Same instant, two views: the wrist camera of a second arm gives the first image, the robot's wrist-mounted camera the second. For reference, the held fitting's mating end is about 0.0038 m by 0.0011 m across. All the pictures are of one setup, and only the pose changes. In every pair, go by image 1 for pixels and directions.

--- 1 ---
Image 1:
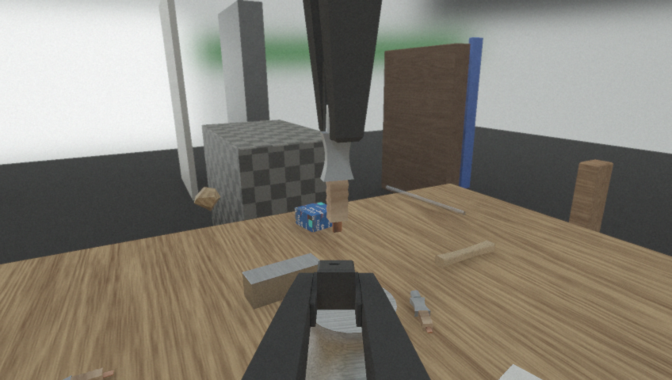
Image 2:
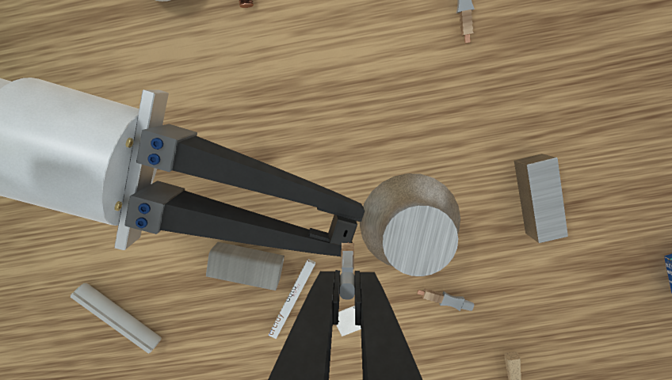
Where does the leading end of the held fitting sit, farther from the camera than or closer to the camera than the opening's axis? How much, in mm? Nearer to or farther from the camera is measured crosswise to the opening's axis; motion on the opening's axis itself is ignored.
Farther, 0.2 mm
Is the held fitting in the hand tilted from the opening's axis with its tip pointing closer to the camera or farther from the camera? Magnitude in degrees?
Farther, 7 degrees
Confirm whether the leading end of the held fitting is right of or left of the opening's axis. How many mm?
Right, 1.2 mm
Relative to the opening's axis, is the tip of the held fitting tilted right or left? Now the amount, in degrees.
0 degrees
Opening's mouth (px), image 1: [334, 263]
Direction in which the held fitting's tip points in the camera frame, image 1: [0.00, 0.95, 0.30]

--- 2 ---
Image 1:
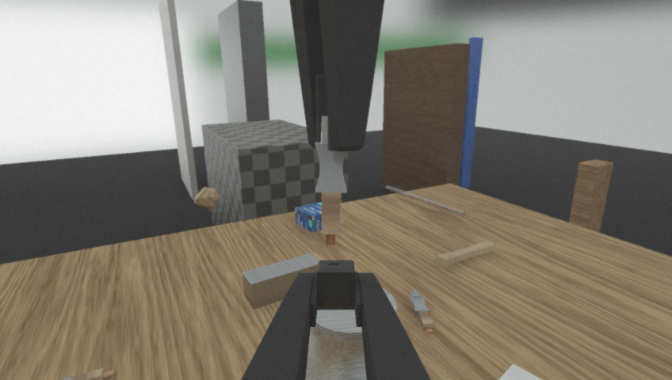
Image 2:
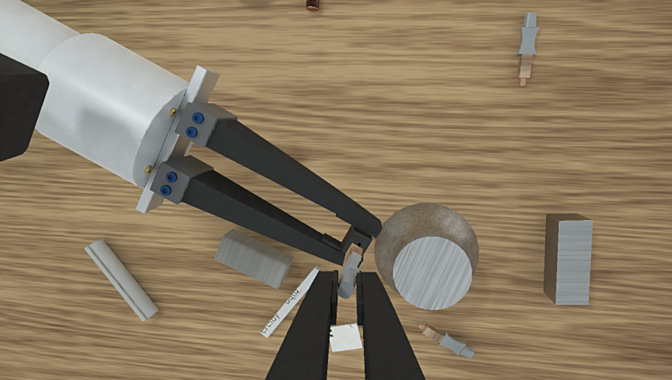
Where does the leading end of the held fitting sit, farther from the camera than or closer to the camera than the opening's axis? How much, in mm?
Closer, 2.9 mm
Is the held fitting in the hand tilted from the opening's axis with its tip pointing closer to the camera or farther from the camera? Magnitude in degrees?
Farther, 5 degrees
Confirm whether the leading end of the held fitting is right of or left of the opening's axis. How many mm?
Left, 1.4 mm
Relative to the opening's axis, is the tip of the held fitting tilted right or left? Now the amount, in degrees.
Left, 1 degree
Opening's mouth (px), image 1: [334, 263]
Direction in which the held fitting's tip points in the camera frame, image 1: [-0.01, 0.96, 0.27]

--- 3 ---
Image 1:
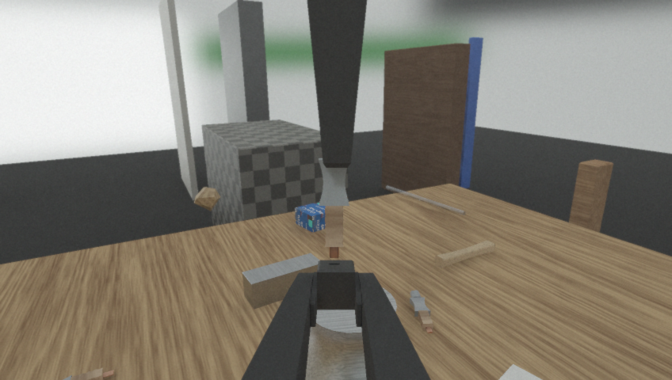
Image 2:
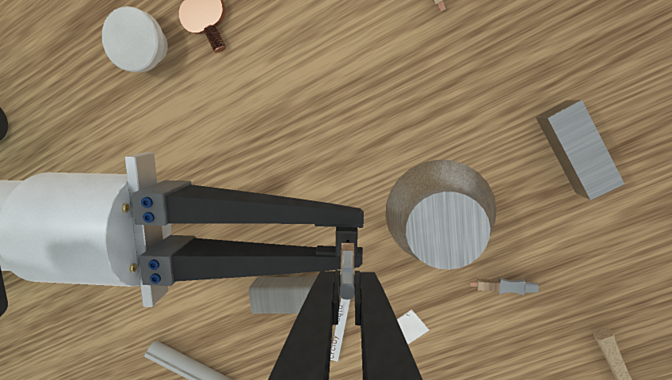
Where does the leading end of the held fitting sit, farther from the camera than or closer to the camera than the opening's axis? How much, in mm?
0.0 mm
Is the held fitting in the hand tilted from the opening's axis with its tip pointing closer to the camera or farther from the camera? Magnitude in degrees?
0 degrees
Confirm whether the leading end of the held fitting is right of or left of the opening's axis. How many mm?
0.0 mm
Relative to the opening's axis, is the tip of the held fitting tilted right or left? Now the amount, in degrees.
0 degrees
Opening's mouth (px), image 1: [334, 263]
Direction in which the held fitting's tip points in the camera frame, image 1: [0.00, 0.98, 0.18]

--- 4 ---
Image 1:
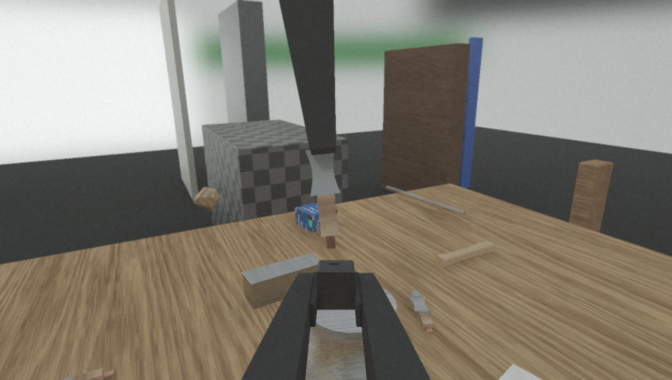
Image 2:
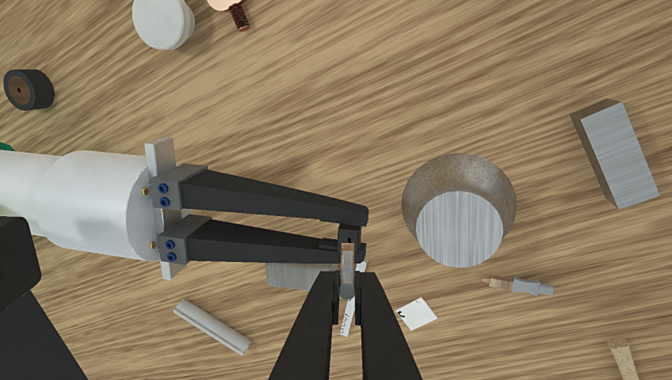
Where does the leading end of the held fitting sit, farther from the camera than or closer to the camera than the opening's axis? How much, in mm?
Farther, 0.1 mm
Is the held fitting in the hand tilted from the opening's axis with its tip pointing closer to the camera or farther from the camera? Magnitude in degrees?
Closer, 7 degrees
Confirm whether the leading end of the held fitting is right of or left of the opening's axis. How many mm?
Left, 1.0 mm
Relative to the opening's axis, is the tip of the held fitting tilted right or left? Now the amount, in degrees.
Right, 6 degrees
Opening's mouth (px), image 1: [334, 263]
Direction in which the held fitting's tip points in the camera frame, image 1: [0.11, 0.99, 0.06]

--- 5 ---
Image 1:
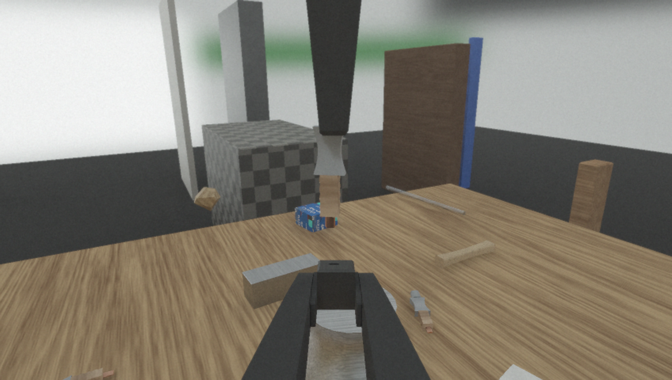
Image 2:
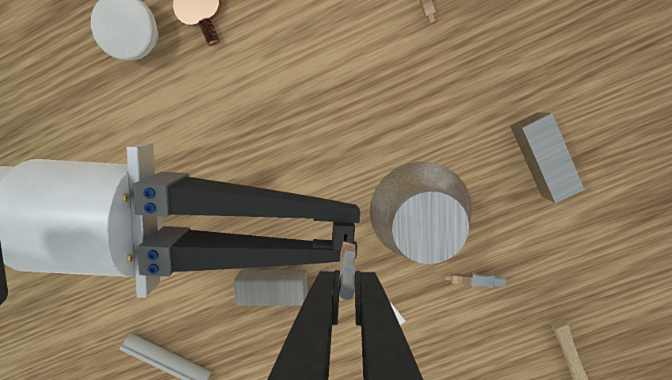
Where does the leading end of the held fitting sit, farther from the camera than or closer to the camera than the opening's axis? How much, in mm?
Closer, 0.1 mm
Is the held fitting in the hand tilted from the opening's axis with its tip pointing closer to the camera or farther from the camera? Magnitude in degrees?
Farther, 5 degrees
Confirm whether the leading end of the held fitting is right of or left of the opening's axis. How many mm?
Left, 1.5 mm
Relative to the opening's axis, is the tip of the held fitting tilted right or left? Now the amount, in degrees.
0 degrees
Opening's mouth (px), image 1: [334, 263]
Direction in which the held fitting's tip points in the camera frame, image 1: [0.00, 0.96, 0.27]
